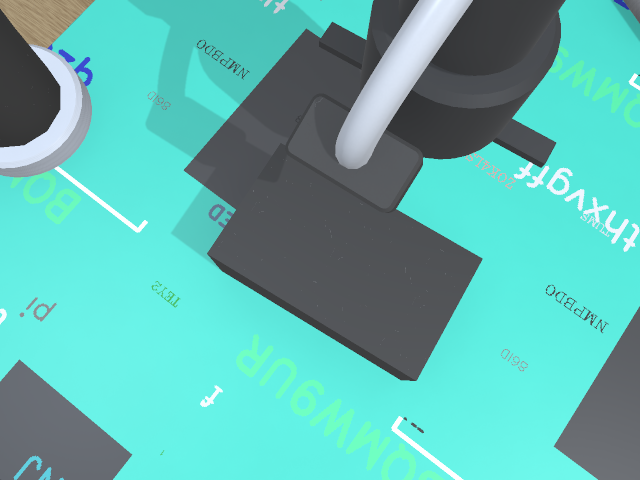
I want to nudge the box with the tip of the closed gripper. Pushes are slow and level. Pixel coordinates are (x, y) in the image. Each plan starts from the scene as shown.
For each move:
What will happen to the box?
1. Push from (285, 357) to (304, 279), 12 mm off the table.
It slides, and turns clockwise by about 5° (seen from above).
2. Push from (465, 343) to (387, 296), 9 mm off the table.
It slides along with almost no turn.
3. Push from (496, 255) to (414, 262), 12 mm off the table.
It slides, and turns clockwise by about 15° (seen from above).
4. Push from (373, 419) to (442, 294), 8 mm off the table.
It slides, and turns counterclockwise by about 40° (seen from above).
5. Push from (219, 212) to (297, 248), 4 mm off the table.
It slides along with almost no turn.
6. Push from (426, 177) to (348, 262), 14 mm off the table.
It slides along with almost no turn.
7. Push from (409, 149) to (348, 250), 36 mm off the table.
It slides along with almost no turn.
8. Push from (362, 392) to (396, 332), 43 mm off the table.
It slides, and turns counterclockwise by about 15° (seen from above).
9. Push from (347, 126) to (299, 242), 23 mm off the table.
It slides, and turns counterclockwise by about 25° (seen from above).
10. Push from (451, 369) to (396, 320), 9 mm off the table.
It slides along with almost no turn.
